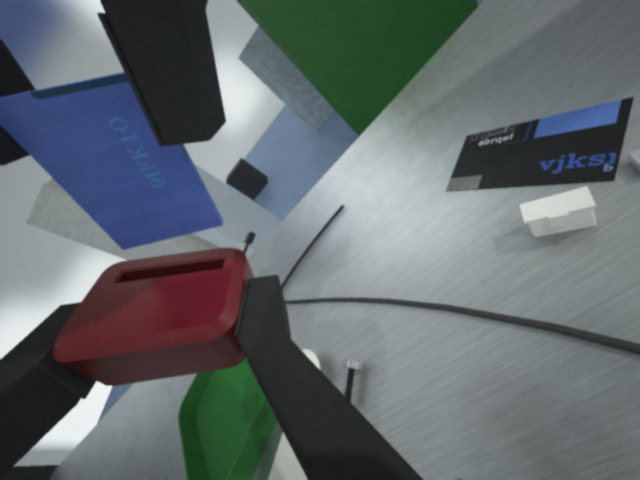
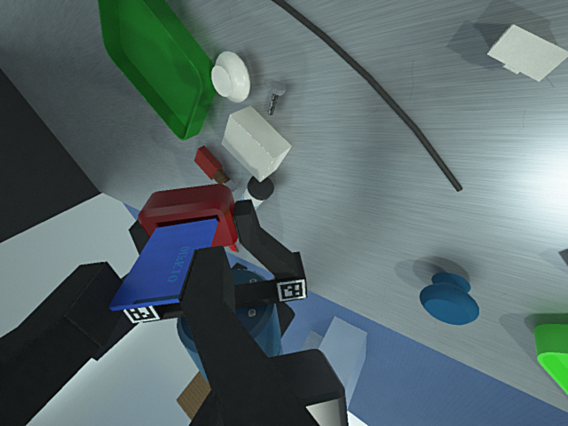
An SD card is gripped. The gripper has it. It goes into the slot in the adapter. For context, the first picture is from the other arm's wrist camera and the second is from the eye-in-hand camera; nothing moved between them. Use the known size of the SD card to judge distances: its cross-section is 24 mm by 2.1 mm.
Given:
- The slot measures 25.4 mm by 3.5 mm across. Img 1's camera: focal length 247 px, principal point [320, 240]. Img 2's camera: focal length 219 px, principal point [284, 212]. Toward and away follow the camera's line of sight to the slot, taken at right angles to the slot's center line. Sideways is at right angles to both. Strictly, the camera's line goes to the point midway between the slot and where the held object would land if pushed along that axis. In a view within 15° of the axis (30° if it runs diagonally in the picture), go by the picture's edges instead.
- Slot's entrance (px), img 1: [171, 269]
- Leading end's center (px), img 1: [174, 235]
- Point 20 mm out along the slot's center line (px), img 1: [122, 201]
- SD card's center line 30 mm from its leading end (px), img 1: [74, 98]
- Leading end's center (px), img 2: [186, 225]
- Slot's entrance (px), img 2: [188, 222]
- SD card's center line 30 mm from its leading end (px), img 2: [153, 297]
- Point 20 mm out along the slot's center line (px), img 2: [174, 260]
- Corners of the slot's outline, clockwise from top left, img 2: [155, 223], [217, 215], [219, 221], [159, 229]
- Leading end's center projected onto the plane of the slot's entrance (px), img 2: [190, 213]
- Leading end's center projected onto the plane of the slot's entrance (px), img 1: [187, 255]

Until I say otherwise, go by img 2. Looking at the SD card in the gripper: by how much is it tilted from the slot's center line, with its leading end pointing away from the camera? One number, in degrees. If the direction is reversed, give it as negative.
-2

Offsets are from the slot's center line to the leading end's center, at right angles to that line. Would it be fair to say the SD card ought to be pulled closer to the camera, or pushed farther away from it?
pushed

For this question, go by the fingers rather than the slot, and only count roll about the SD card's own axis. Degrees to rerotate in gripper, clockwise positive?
+5°

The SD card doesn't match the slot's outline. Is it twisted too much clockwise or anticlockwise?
anticlockwise

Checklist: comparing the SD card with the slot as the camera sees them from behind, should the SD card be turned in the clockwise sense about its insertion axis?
Yes

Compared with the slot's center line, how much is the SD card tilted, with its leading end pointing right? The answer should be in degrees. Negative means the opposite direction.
3
